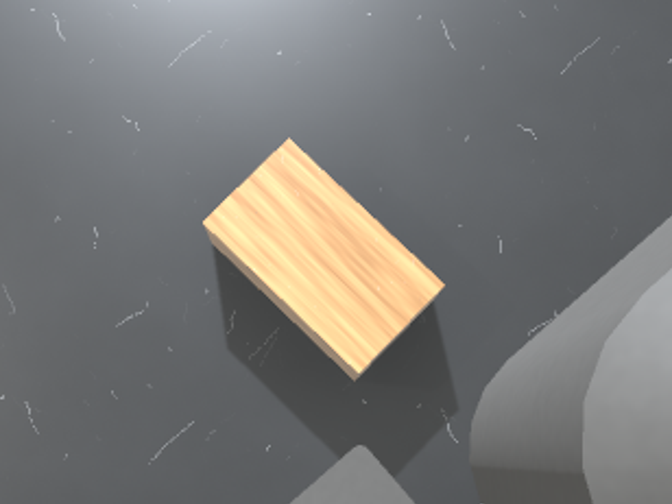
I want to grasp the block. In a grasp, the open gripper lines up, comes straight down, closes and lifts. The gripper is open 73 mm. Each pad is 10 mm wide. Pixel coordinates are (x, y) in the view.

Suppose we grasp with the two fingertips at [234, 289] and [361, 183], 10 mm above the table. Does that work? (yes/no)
yes
